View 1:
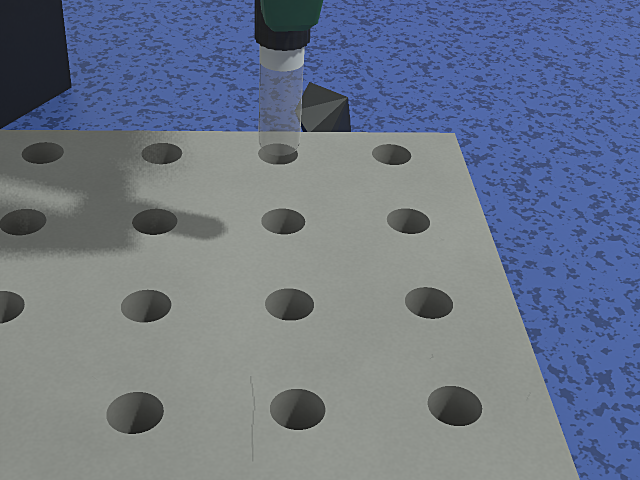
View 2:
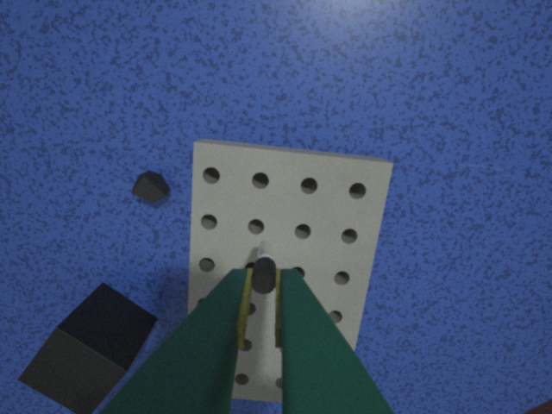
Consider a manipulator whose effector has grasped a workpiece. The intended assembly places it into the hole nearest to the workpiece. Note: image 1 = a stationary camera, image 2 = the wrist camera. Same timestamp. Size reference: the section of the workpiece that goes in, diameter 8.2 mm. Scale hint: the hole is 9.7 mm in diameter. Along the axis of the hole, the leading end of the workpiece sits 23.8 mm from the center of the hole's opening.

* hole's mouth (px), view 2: x=256, y=226
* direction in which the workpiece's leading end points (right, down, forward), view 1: [-0.06, 0.80, 0.60]
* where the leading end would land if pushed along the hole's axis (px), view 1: x=276, y=241
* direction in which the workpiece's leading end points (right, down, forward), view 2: [0.01, -0.28, 0.96]
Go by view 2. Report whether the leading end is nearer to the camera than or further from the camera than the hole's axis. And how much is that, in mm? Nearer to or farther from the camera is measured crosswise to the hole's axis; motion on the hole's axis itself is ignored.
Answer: further, 1.5 mm
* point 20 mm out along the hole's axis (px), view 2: x=253, y=239
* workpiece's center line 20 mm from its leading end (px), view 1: x=281, y=53
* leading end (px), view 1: x=279, y=145
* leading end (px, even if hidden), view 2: x=266, y=246
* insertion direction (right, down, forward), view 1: [-0.06, 0.80, 0.60]
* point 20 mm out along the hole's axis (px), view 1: x=286, y=142
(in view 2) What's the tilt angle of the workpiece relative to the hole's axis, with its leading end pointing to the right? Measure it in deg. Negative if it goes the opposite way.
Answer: 0
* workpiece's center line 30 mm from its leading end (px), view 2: x=264, y=274
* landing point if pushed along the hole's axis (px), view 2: x=268, y=231
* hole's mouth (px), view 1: x=283, y=221
